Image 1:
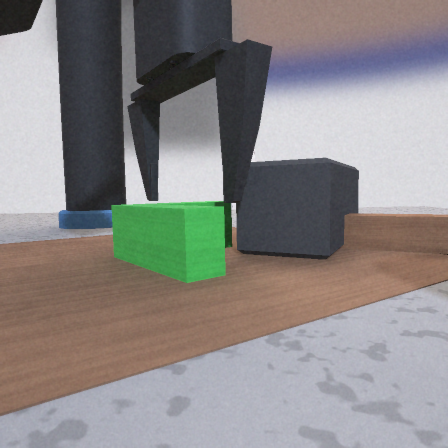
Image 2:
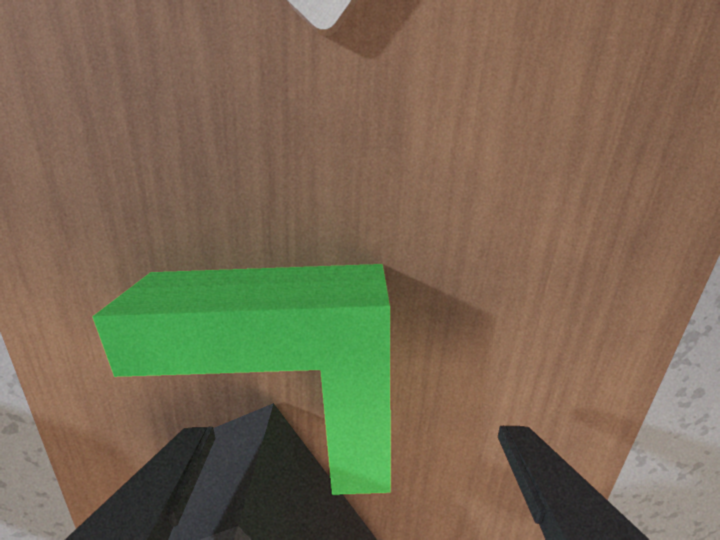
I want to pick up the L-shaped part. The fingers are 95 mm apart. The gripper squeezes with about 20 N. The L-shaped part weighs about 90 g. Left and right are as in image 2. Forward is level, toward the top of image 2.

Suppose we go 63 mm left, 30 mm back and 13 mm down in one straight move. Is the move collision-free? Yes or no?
No
